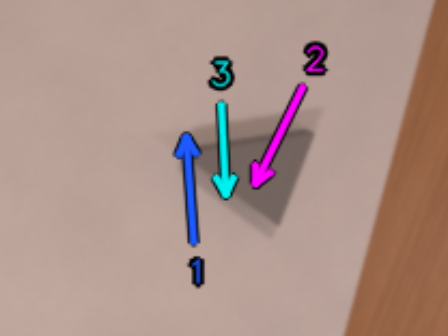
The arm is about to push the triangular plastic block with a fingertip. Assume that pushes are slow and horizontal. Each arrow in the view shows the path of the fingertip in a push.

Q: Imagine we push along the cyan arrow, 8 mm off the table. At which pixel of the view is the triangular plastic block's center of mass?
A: (255, 169)

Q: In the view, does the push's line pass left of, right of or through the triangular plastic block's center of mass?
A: Left of it

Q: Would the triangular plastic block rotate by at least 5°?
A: Yes.
